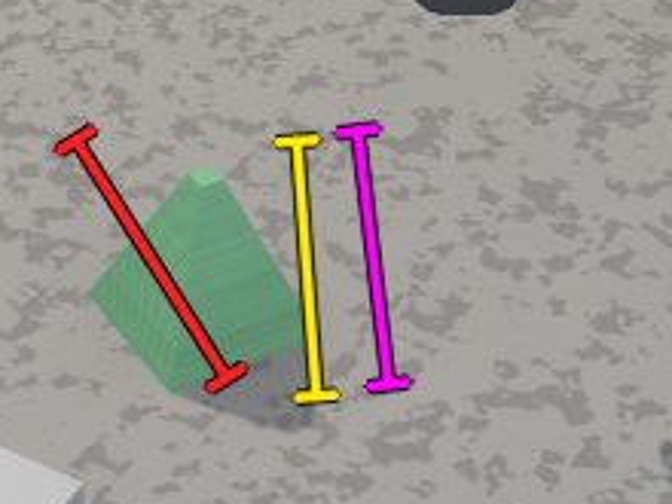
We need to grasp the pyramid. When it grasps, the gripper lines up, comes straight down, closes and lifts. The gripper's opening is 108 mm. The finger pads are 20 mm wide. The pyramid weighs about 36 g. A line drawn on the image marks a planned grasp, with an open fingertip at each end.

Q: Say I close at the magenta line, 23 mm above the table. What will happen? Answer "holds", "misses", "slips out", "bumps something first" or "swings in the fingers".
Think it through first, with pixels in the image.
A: Open fingertips: [388, 384] and [357, 130]
Way in: clear.
Between the pads: nothing. They close 16 mm to the side of it.
Answer: misses
